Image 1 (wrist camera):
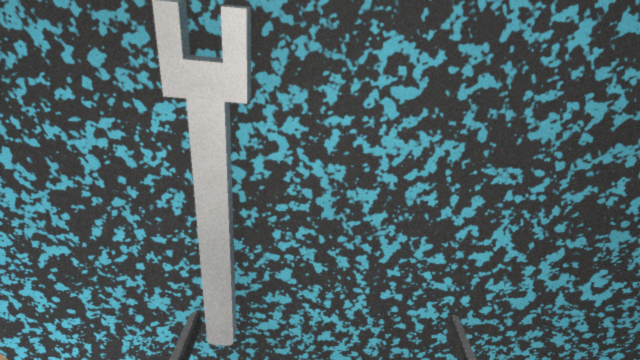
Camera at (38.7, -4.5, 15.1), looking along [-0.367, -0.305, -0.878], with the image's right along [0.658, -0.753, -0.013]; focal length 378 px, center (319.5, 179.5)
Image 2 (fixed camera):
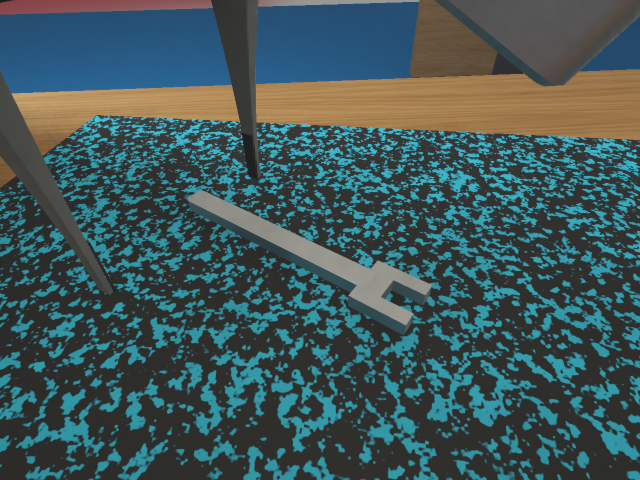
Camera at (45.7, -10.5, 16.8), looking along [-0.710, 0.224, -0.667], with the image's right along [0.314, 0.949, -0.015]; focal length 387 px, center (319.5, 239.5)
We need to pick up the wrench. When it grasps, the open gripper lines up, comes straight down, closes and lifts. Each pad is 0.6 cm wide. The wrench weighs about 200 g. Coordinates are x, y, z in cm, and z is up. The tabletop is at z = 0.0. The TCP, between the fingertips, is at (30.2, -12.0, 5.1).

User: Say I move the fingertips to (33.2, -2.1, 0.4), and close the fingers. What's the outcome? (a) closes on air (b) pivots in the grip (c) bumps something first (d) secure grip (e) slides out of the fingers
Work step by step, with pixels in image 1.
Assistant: Open fingertips: (56, 52) and (300, 53)
Their height above the table: 0.4 cm
Way in: clear.
The fingers overlap it by 0.5 cm from their tips.
Width at the pads: 3.2 cm
Once gripped, the pads press on it head-on.
Weight: about 200 g
Center of mass: (214, 196), 6.2 cm horizontally from the middle of where it's gripped
The pads can hold that.
Answer: d
